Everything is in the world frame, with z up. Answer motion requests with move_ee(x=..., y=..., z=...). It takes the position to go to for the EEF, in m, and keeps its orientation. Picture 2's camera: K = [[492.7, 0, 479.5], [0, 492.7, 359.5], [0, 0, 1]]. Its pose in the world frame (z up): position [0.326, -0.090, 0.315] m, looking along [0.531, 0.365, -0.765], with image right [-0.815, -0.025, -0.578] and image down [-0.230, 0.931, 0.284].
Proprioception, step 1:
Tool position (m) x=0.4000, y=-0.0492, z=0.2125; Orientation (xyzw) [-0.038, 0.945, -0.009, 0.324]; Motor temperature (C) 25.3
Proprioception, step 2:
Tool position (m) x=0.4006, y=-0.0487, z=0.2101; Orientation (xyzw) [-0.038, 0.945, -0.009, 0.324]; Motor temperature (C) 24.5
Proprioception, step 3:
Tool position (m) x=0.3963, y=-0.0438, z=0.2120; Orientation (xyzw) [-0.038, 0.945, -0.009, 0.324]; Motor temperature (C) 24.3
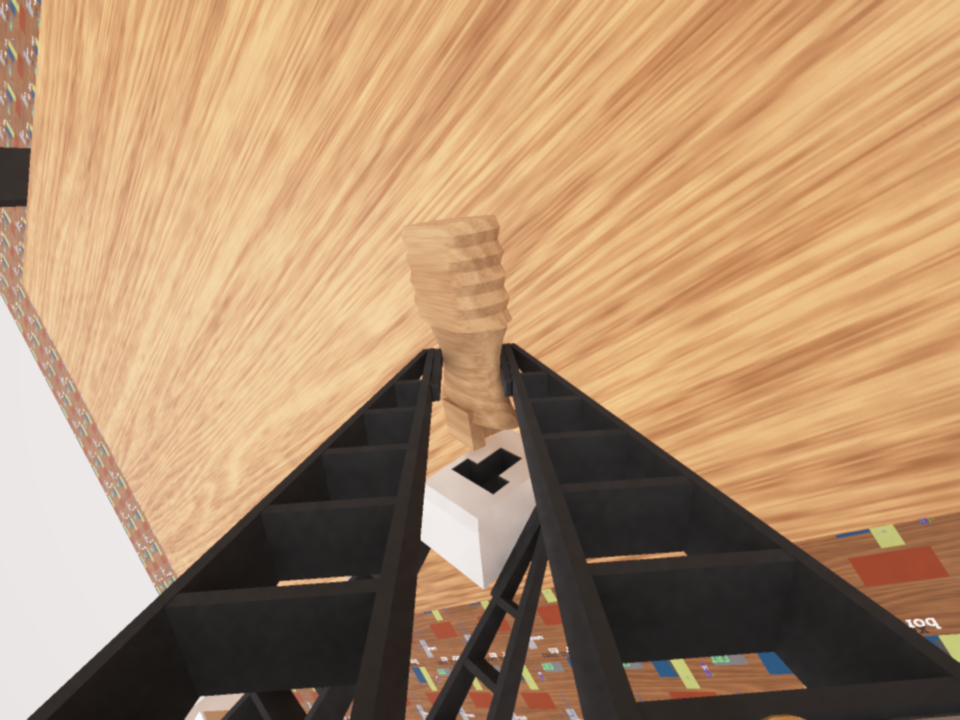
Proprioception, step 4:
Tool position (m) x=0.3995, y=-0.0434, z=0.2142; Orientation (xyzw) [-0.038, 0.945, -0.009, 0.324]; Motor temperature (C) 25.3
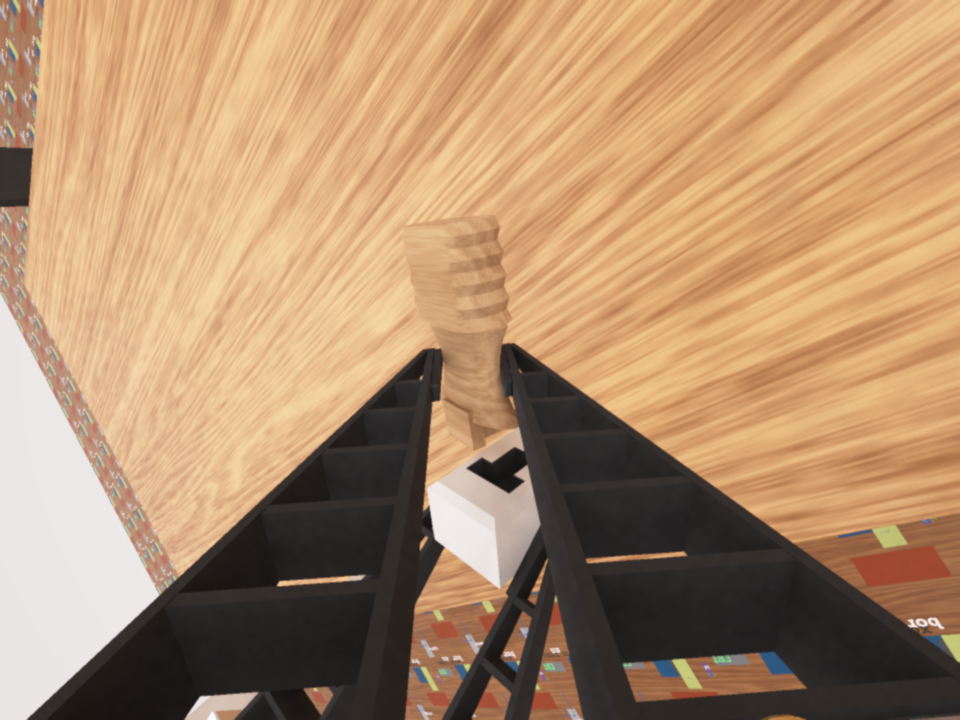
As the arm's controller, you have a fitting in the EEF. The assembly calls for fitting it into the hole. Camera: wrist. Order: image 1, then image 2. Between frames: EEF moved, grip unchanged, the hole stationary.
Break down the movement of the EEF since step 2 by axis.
x=-0.0011, y=0.0053, z=0.0041
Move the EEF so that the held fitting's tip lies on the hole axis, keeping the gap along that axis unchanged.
move_ee(x=0.3910, y=-0.0436, z=0.2154)
